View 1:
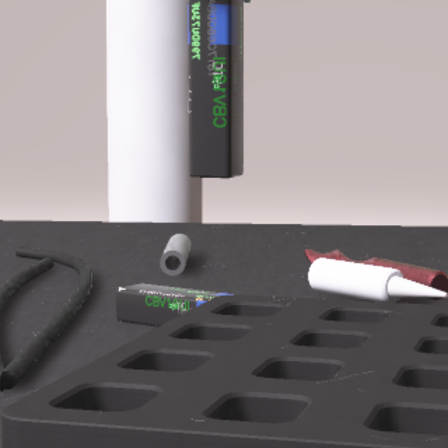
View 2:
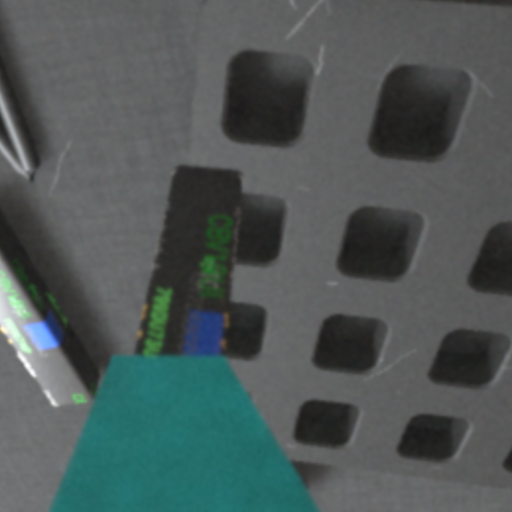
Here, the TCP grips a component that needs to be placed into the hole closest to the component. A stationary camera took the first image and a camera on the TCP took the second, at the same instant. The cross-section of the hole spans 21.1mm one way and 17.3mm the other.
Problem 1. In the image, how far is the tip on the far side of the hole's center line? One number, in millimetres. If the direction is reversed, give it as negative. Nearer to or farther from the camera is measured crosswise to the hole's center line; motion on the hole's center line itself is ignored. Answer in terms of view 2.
0
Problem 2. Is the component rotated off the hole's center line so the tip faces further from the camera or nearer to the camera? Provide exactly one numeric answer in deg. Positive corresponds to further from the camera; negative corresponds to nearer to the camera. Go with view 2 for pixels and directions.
0
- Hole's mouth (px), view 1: (248, 308)
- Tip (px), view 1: (216, 176)
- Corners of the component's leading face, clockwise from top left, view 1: (189, 177), (205, 174), (242, 175), (228, 178)
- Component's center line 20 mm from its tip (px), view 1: (216, 105)
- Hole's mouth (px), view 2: (267, 100)
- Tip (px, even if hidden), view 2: (206, 202)
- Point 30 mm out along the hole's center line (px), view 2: (261, 180)
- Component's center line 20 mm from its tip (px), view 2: (194, 275)
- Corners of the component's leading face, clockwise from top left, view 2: (176, 165), (241, 170), (234, 238), (174, 232)
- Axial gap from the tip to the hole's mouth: 38 mm
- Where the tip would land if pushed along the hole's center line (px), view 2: (222, 97)
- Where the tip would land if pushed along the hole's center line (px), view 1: (216, 307)
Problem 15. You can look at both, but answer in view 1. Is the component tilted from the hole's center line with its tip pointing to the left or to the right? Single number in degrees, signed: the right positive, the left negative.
0
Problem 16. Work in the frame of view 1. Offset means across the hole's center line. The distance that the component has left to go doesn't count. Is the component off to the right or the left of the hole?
It's off to the left.
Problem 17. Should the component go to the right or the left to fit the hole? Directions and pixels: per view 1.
It should go to the right.
